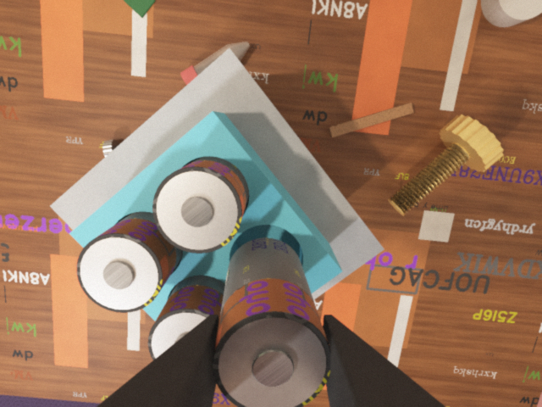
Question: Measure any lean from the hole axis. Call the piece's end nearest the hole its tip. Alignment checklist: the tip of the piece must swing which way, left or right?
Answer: right
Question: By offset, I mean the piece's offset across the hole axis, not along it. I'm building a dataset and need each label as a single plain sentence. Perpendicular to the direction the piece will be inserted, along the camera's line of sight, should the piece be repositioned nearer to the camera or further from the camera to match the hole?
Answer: It should be repositioned nearer to the camera.
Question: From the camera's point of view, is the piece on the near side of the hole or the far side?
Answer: The far side.
